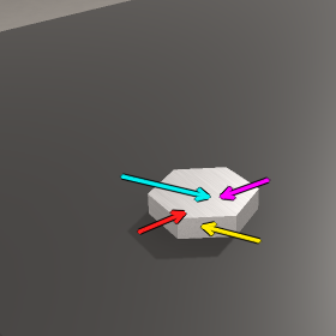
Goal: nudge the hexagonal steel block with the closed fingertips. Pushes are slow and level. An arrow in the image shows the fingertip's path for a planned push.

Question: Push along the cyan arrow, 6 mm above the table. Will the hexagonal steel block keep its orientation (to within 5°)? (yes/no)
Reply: no
